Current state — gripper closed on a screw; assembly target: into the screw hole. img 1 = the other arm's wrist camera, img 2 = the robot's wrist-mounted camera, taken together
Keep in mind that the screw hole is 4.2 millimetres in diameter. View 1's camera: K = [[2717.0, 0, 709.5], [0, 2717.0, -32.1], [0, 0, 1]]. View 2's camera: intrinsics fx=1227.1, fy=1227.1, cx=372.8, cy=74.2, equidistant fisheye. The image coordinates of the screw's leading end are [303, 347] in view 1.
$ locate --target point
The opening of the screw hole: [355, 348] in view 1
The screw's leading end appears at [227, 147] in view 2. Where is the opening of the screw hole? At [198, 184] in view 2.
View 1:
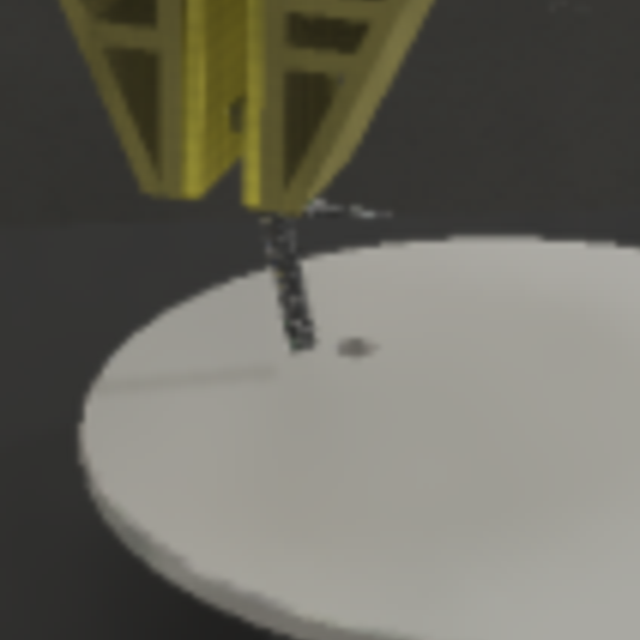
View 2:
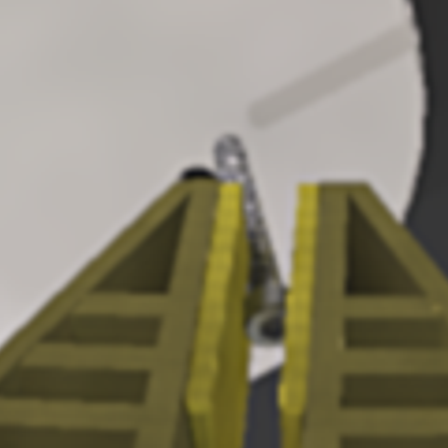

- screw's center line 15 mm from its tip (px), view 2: [254, 248]
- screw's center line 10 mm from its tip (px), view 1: [282, 248]
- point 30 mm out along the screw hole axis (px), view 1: [366, 54]
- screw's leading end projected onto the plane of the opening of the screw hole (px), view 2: [229, 134]

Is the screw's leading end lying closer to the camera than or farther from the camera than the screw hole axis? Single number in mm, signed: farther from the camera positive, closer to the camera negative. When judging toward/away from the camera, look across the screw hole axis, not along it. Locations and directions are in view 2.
-6.3

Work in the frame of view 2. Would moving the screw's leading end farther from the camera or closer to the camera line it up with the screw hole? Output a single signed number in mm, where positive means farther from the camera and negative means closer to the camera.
6.3
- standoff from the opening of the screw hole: 2.1 mm
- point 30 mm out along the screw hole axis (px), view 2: [154, 412]
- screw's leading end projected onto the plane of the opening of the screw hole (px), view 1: [302, 367]
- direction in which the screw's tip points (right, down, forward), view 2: [-0.24, -0.50, 0.83]
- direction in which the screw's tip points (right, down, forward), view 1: [0.16, 0.96, 0.24]

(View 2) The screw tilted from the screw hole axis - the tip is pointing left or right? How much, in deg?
14° left

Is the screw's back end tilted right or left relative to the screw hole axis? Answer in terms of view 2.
right

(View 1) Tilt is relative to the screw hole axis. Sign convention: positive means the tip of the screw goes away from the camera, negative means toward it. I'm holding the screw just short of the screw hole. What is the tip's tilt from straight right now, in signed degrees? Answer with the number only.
-5

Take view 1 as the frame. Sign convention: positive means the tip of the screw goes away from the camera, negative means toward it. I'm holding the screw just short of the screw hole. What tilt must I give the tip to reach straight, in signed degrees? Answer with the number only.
5
